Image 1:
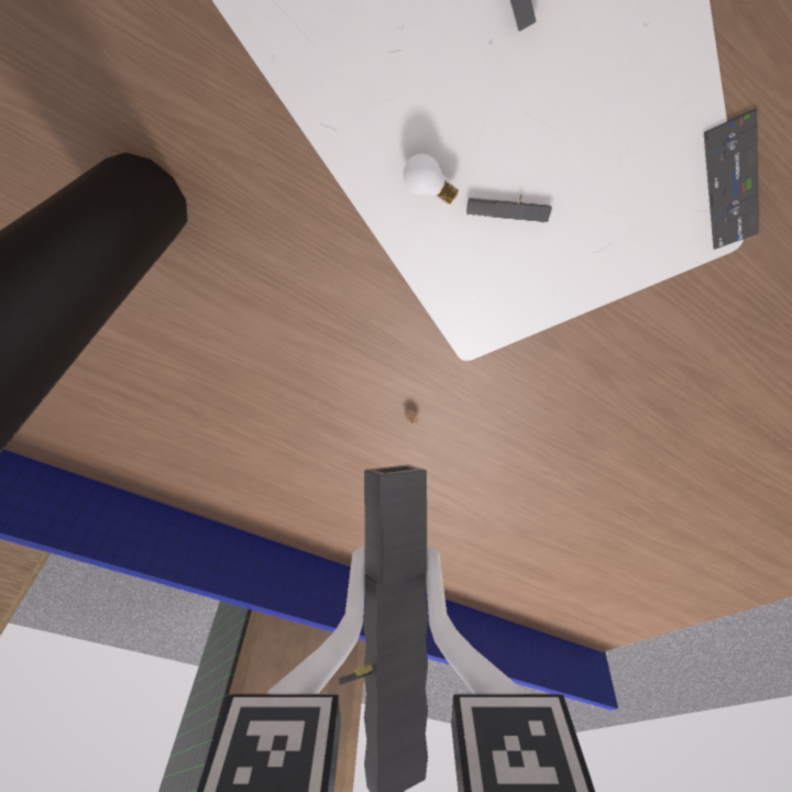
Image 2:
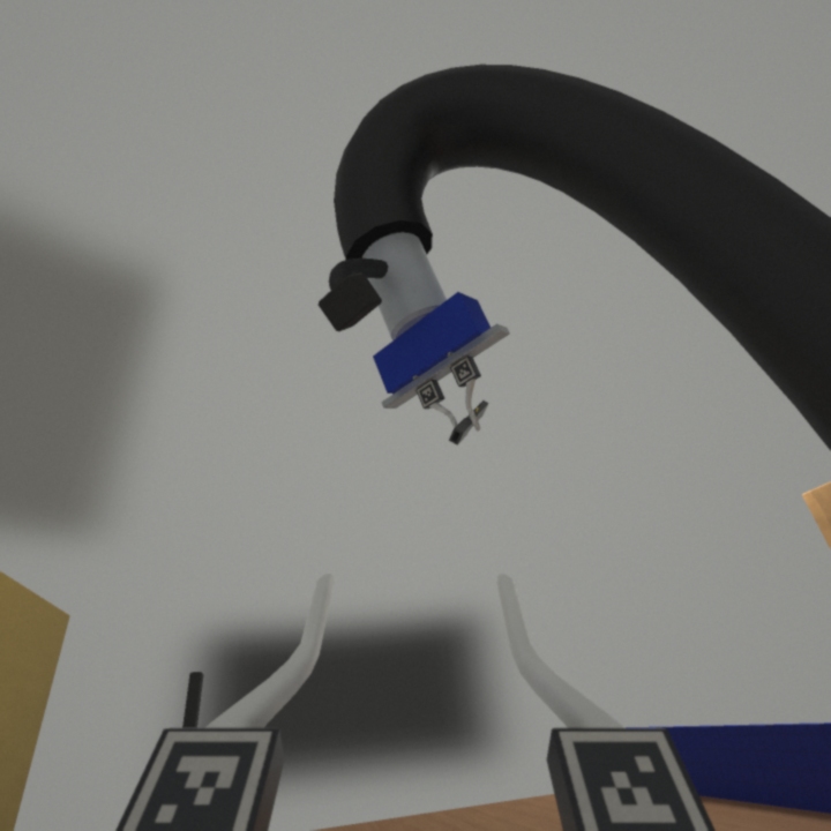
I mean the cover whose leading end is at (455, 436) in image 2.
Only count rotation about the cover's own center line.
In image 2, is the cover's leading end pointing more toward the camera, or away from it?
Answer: toward
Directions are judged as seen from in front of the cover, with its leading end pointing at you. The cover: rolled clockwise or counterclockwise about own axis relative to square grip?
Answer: counterclockwise
